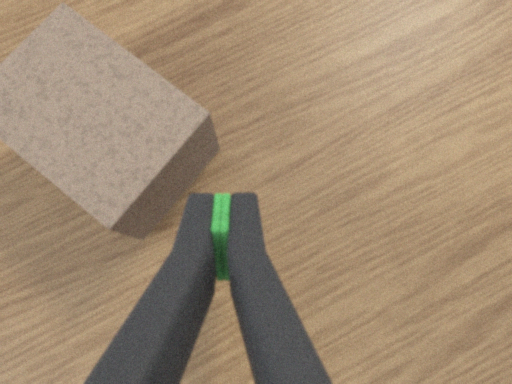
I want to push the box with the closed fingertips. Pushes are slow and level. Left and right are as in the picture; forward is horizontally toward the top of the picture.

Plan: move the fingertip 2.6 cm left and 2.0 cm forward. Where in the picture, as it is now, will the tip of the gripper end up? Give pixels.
(149, 161)

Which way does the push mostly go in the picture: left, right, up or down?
left

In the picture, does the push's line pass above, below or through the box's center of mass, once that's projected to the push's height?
Through it

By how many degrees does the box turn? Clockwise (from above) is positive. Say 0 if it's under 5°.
0

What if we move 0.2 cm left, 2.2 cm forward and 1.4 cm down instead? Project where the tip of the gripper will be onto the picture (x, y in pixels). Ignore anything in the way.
(223, 166)

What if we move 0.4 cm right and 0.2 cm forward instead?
(235, 213)

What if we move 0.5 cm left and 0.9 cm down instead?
(212, 222)

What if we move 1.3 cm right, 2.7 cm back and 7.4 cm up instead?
(272, 335)
